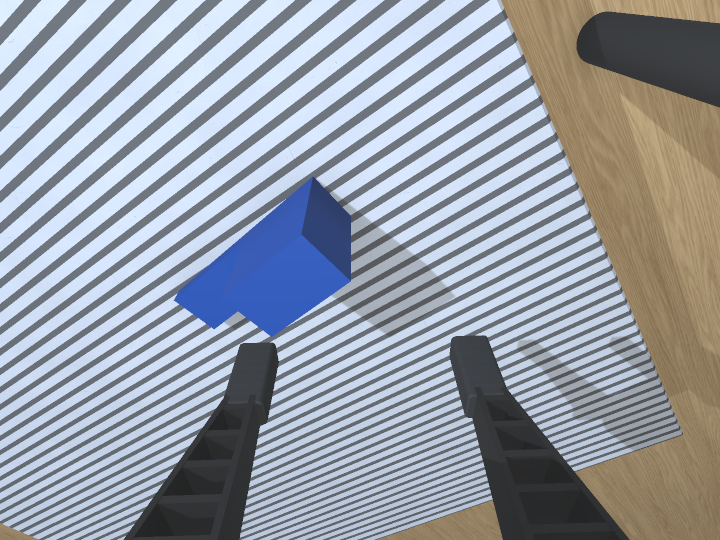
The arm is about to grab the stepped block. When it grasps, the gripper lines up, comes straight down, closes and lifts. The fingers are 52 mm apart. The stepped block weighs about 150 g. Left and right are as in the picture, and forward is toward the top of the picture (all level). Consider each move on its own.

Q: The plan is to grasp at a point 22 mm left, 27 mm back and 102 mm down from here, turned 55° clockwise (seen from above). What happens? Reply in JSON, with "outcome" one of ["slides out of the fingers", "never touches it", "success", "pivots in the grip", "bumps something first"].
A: {"outcome": "success"}

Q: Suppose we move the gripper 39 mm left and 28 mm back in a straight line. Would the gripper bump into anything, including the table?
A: No.

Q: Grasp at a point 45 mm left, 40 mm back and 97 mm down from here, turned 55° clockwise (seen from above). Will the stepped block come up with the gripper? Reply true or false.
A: true
